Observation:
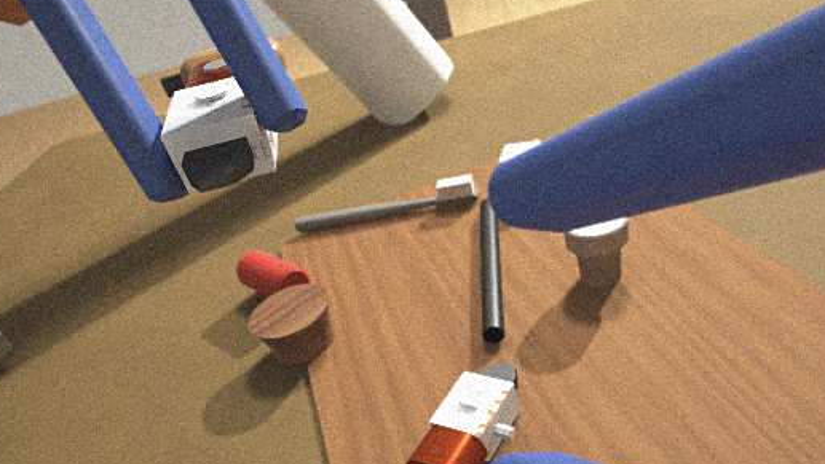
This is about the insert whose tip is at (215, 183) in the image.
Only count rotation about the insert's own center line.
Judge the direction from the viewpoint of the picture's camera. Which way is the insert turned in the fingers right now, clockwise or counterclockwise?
clockwise
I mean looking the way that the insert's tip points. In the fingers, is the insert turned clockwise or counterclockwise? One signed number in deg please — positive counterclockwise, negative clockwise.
17
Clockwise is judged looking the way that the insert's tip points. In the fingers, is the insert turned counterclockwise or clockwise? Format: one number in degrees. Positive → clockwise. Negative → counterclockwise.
-17
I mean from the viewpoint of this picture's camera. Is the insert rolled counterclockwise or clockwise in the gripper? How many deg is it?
clockwise, 17°
